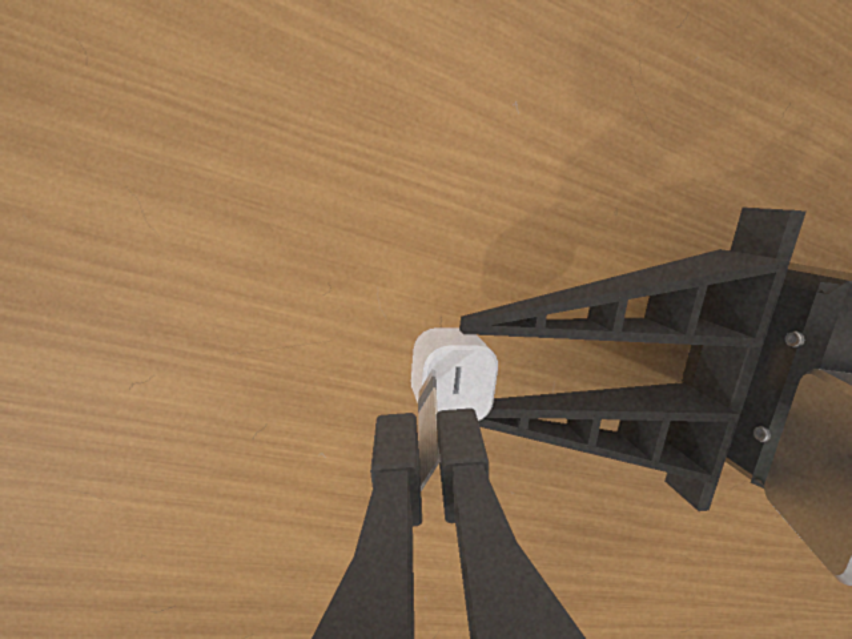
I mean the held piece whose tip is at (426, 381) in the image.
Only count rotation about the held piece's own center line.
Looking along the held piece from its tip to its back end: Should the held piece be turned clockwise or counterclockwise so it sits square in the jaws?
Clockwise
